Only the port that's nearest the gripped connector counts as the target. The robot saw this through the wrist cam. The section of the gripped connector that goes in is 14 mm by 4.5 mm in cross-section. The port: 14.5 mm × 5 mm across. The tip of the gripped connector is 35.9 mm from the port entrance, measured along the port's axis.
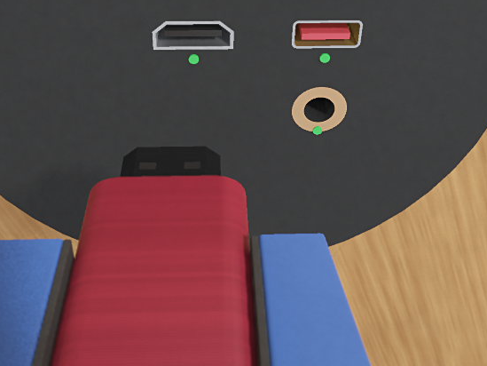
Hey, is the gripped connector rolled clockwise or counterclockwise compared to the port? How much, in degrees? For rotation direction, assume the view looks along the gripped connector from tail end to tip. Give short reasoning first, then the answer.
Across its tip, its midline runs from (123, 158) to (220, 156)
Matched to the port, that would run from (123, 158) to (220, 156)
So it's rolled about 0°
Answer: 0°
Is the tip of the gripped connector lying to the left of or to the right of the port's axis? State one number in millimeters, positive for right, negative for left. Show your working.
Tip at (172, 157), port at (193, 35)
Gap along the axis ≈ 35.9 mm
Pushed straight in, it lands at (181, 35)
Its miss has a component of 11.8 px left
Scale that way ≈ 5.14 px/mm
Offset = 11.8 / 5.14 = 2.3 mm
Answer: -2.3
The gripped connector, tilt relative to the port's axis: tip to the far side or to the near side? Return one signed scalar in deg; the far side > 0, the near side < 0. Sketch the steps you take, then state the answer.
Tip at (172, 157)
30 mm back along its center line: (157, 348)
If it were straight, that would be at (158, 347)
The difference has a component of 0.5 px to the far side
At about 5.86 px/mm, that's 0.5 / 5.86 = 0.1 mm
Its tail end leans asin(0.1 / 30) = 0° that way
Answer: 0
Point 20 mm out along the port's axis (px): (190, 94)
